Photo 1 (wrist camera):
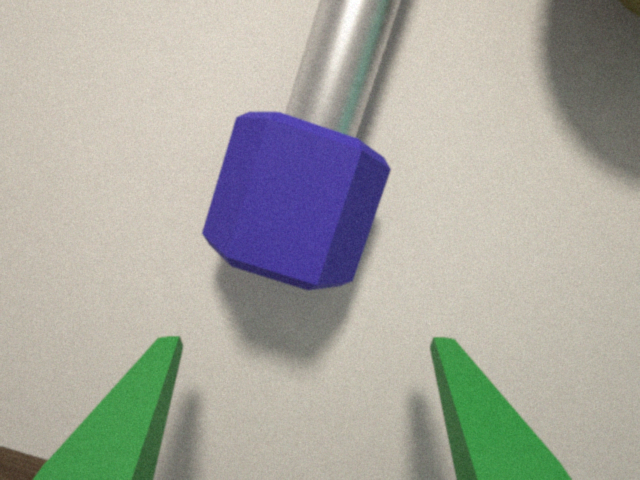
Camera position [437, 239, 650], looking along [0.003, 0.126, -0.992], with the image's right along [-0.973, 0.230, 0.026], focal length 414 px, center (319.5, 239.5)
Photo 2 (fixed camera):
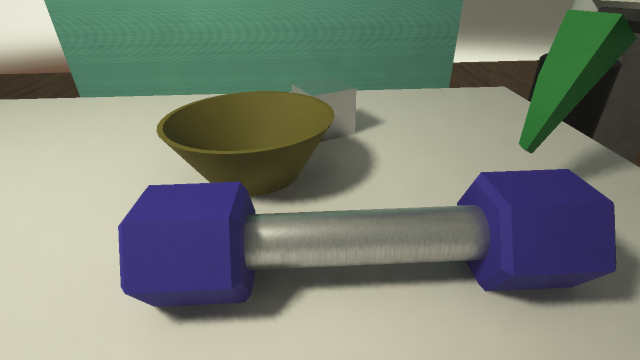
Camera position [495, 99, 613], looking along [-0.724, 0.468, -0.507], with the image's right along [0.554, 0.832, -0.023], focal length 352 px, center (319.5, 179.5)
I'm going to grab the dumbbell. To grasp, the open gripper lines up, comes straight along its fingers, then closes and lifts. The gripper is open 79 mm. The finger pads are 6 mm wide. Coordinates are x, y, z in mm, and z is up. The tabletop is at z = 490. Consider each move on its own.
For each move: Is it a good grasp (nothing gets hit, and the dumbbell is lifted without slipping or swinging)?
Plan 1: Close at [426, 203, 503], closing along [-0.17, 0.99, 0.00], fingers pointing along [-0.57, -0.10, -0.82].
No
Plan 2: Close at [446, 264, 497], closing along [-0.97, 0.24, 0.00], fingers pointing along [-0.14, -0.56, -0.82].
No
